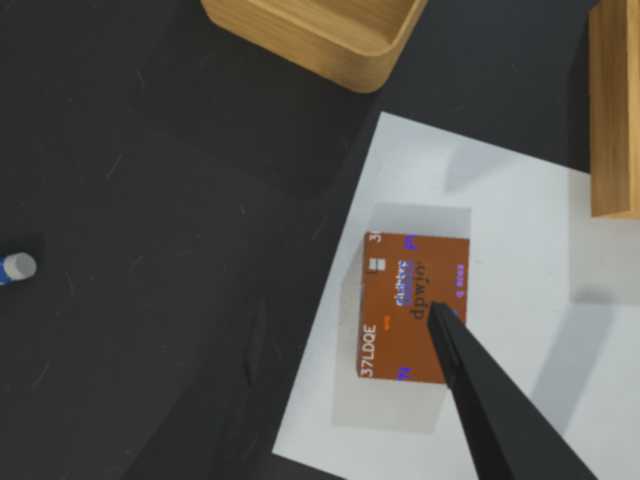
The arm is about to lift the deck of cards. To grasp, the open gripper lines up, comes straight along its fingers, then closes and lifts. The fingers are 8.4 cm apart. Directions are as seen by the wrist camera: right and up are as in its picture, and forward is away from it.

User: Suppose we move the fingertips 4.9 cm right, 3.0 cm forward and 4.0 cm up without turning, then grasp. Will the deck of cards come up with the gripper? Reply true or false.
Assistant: false
